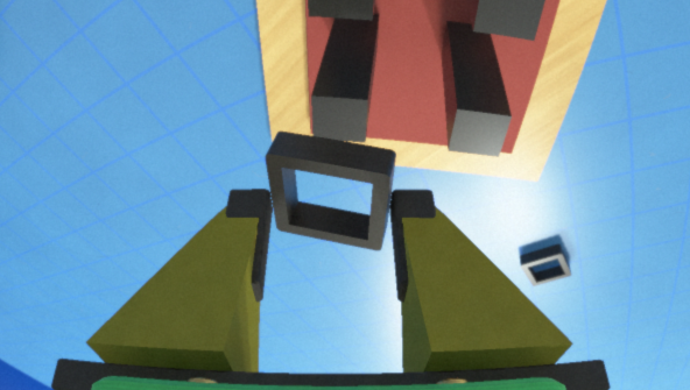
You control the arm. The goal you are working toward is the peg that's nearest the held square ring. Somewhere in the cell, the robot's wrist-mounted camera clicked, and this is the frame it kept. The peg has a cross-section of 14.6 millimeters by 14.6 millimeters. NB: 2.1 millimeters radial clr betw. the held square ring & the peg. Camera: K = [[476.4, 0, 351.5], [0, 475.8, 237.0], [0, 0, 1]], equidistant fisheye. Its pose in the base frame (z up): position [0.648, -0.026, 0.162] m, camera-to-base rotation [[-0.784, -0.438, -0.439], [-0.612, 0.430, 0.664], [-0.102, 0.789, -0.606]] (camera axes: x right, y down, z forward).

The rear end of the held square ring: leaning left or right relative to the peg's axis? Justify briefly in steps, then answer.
Leading end at (335, 181)
10 mm back along its center line: (323, 214)
If it were straight, that would be at (329, 215)
The difference has a component of 5.9 px left
At about 4.77 px/mm, that's 5.9 / 4.77 = 1.2 mm
Its rear end leans asin(1.2 / 10) = 7° that way, so its leading end points right
=> left
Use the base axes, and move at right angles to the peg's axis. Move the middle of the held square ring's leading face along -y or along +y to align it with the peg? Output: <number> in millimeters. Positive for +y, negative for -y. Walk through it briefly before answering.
Move right ≈ -1.9 mm, along [-0.88, -0.48, 0.00]
Move to the far side ≈ 3.1 mm, along [-0.48, 0.88, 0.00]
y: -1.9 × -0.48 + 3.1 × 0.88 = 3.6 mm
=> 3.6
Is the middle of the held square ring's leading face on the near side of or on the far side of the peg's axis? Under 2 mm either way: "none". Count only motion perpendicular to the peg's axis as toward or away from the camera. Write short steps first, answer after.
Leading end at (335, 181), peg at (339, 120)
Gap along the axis ≈ 25.3 mm
Pushed straight on, it lands at (348, 112)
Its miss has a component of 9.0 px to the near side
Scale that way ≈ 2.95 px/mm
Offset = 9.0 / 2.95 = 3.1 mm
=> near side
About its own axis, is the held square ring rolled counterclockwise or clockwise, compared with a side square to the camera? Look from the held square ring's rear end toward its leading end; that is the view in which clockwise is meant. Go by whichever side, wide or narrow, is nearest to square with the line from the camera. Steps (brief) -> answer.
Across its leading end, its midline runs from (281, 171) to (391, 191)
Square to the camera, that would run from (282, 162) to (389, 200)
So it's rolled about 13° counterclockwise
=> counterclockwise
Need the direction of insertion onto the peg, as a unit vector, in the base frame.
[0.00, 0.00, -1.00]
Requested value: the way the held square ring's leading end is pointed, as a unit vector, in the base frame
[-0.09, -0.09, -0.99]
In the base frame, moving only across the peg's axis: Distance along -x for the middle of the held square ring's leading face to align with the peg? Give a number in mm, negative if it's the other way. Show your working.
Move right ≈ -1.9 mm, along [-0.88, -0.48, 0.00]
Move to the far side ≈ 3.1 mm, along [-0.48, 0.88, 0.00]
x: -1.9 × -0.88 + 3.1 × -0.48 = 0.2 mm
=> -0.2
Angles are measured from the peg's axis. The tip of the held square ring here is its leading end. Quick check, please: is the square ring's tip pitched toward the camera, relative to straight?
Yes
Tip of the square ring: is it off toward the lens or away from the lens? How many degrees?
Toward the lens, 2°
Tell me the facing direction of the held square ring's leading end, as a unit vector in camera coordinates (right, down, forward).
[0.23, -0.78, 0.58]
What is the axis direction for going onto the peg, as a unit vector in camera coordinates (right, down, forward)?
[0.10, -0.79, 0.61]
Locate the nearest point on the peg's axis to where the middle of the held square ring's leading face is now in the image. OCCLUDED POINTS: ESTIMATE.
(325, 188)
